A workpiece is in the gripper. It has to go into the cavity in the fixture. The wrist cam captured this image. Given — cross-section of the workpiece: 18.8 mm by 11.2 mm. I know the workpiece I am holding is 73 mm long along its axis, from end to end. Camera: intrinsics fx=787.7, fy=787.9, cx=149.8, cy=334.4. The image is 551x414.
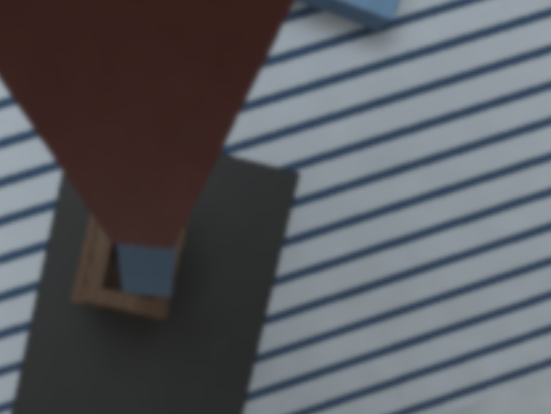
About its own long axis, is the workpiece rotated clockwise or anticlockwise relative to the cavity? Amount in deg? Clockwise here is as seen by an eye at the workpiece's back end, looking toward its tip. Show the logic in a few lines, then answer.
Across its tip, its midline runs from [130, 255] to [172, 259]
Matched to the cavity, that would run from [130, 253] to [171, 261]
So it's rolled about 6° anticlockwise
Final answer: Anticlockwise, 6°
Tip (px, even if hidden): [151, 257]
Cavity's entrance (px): [136, 253]
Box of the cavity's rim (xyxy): [101, 206, 171, 299]
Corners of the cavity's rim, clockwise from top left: [119, 206], [171, 218], [153, 299], [101, 288]
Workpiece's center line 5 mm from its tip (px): [151, 250]
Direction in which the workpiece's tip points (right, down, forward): [0.00, 0.21, 0.98]
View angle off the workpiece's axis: 18°
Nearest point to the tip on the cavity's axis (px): [143, 254]
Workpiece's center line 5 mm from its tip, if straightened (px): [153, 257]
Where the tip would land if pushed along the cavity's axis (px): [143, 256]
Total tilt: 20°
